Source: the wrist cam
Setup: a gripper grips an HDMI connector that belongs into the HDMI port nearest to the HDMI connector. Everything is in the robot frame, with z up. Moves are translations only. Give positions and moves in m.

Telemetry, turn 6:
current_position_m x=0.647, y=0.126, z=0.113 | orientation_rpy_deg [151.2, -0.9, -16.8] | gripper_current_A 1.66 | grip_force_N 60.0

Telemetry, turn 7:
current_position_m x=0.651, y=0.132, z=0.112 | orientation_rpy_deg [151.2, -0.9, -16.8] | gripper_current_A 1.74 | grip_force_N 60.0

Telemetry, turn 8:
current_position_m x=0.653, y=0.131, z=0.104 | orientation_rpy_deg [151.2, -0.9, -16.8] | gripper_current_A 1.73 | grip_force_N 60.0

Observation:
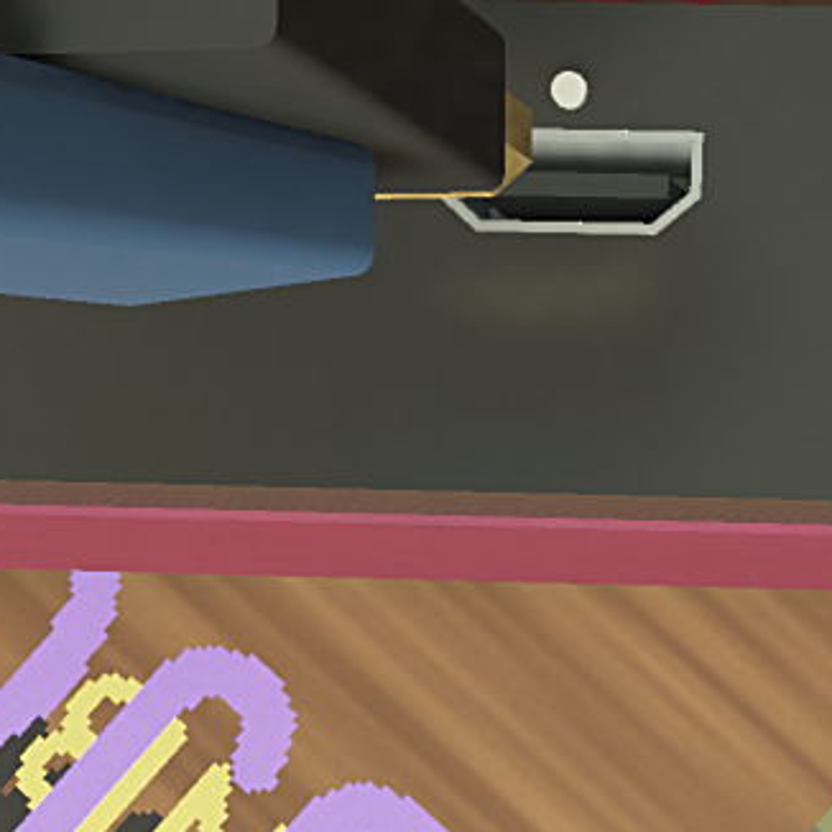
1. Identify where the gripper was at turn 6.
x=0.647, y=0.126, z=0.113
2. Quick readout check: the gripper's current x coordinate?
0.653 m
